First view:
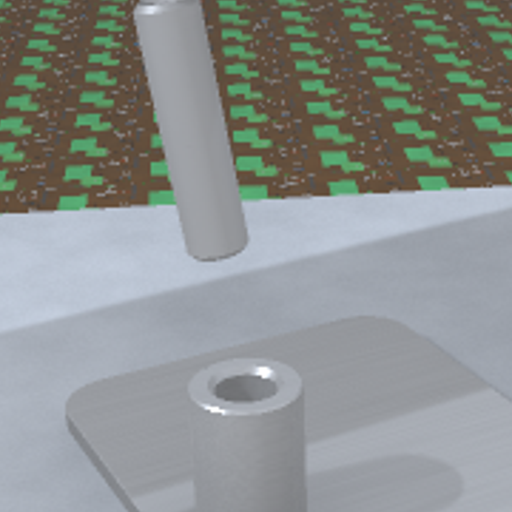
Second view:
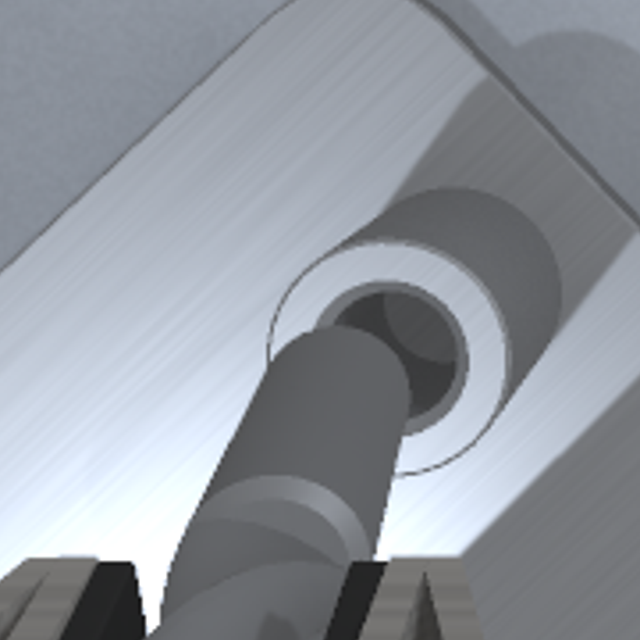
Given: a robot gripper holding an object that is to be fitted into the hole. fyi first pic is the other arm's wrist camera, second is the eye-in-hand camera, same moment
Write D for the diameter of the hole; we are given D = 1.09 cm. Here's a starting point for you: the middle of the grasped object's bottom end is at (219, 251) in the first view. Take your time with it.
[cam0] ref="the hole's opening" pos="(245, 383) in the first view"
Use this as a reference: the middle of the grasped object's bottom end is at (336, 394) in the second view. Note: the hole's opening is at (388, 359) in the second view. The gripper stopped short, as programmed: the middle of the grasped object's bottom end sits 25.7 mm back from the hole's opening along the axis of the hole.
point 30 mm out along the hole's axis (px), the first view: (237, 220)
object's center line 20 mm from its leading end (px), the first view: (193, 132)
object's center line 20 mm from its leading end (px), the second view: (309, 469)
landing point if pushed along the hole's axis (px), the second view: (414, 318)
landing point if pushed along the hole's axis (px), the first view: (227, 391)

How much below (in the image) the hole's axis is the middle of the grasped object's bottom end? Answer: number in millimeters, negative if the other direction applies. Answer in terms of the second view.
-3

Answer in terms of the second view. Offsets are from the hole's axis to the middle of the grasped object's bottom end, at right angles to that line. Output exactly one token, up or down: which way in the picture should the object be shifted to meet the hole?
down

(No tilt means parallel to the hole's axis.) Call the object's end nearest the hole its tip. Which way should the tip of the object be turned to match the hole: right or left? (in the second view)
Right

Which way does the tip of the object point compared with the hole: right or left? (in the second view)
Left

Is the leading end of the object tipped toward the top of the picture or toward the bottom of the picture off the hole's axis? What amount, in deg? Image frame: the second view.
0°
